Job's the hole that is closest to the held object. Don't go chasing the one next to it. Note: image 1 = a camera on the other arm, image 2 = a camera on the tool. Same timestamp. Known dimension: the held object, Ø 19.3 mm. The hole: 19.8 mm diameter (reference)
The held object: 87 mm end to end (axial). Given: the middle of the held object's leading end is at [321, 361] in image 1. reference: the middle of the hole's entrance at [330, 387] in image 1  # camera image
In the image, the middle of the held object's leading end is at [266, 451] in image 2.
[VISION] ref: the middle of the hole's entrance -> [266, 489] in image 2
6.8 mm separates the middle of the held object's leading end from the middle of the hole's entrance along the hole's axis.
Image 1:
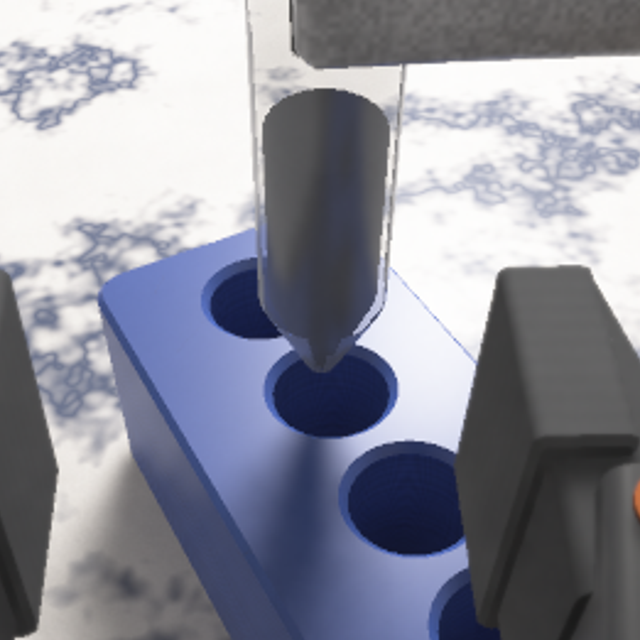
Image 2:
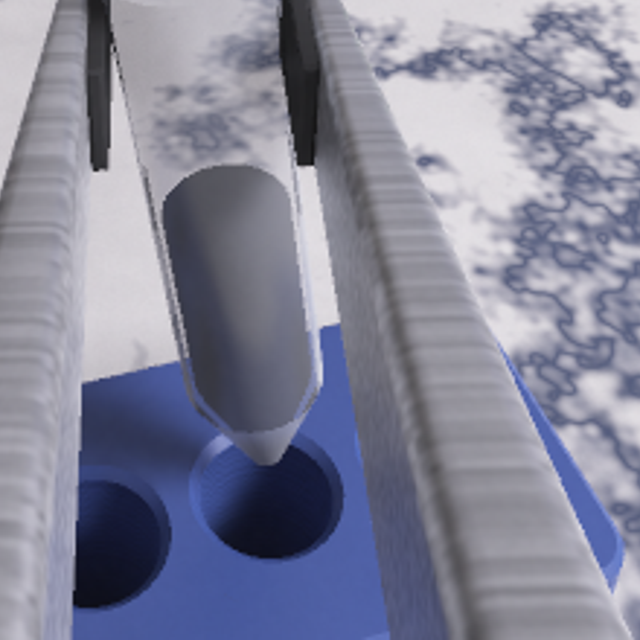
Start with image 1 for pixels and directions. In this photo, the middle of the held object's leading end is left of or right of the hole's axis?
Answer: Left
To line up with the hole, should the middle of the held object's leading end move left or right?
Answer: Right
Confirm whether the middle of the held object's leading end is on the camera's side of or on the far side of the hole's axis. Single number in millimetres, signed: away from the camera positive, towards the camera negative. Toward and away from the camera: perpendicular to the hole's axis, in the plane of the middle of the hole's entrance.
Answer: 0
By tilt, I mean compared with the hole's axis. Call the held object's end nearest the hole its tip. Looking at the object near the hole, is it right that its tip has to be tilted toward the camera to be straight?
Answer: Yes
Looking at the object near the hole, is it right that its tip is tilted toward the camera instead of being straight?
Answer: No
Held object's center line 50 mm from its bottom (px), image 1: [326, 119]
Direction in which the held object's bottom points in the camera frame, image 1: [0.00, 0.58, 0.81]
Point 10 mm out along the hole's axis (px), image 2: [267, 446]
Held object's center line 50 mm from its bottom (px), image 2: [224, 199]
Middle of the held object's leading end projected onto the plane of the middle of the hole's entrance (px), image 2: [265, 480]
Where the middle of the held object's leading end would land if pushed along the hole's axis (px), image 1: [321, 389]
